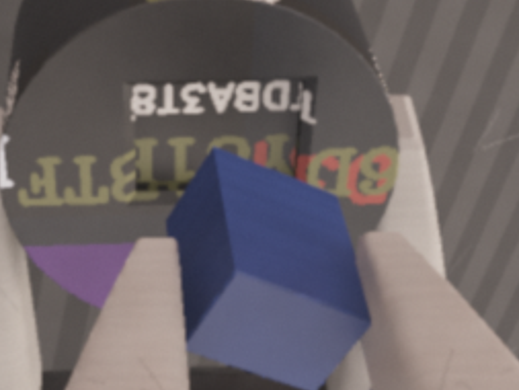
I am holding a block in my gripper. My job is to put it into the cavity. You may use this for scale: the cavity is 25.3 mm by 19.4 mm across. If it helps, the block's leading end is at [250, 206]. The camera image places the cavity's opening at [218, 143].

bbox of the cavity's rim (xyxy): [133, 85, 306, 197]
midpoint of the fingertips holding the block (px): [265, 268]
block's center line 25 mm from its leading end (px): [275, 326]
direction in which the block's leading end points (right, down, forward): [-0.03, -0.65, 0.76]
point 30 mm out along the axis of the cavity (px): [236, 271]
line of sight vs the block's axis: 38°
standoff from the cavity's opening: 15.0 mm
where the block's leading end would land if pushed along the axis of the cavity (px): [240, 147]
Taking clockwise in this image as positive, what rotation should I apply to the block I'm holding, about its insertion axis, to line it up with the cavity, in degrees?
-27°
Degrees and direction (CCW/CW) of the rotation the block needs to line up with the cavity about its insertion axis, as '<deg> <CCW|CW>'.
27 CCW
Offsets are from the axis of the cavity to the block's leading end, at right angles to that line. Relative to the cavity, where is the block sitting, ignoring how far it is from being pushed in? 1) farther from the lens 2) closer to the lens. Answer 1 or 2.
1
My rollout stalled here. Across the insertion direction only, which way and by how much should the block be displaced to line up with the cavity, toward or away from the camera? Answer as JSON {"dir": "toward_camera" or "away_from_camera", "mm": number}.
{"dir": "toward_camera", "mm": 1.3}
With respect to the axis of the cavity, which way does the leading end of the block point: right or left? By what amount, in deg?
left, 1°
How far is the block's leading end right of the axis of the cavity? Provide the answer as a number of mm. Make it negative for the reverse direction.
3.2
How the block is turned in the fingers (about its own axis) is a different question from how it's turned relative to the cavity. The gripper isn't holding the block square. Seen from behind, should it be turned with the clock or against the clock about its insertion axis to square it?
It should be turned against the clock.
